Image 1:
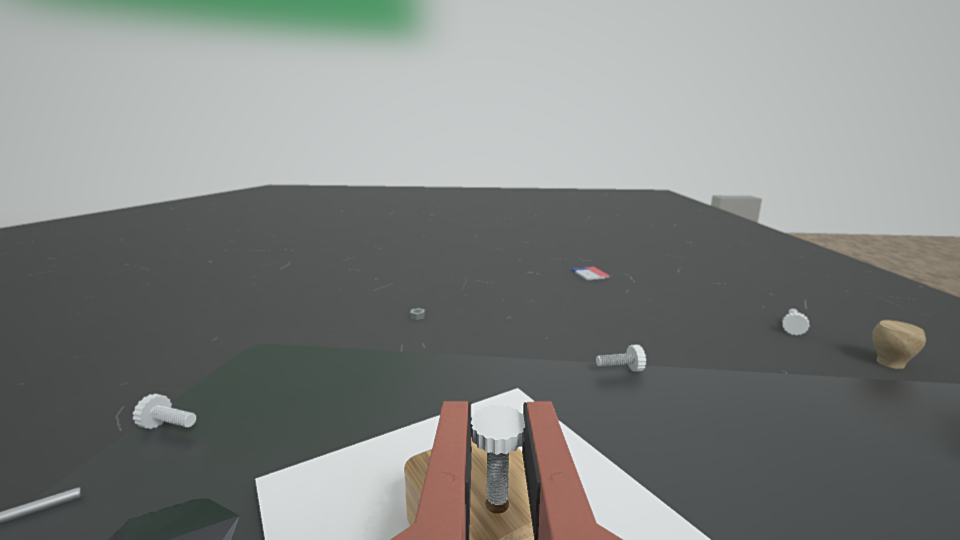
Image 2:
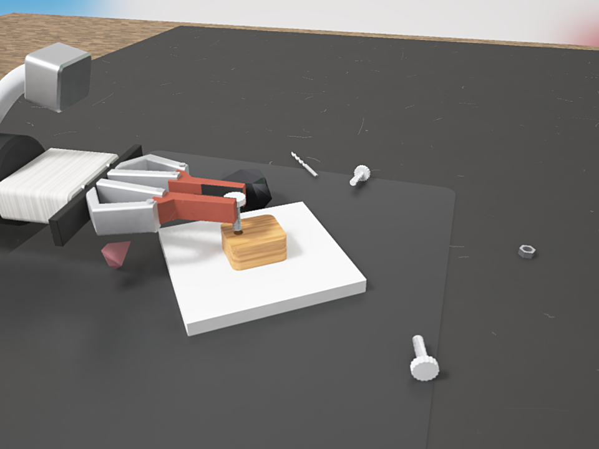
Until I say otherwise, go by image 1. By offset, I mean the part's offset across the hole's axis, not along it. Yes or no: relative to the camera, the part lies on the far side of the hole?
No
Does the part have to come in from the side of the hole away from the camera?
No
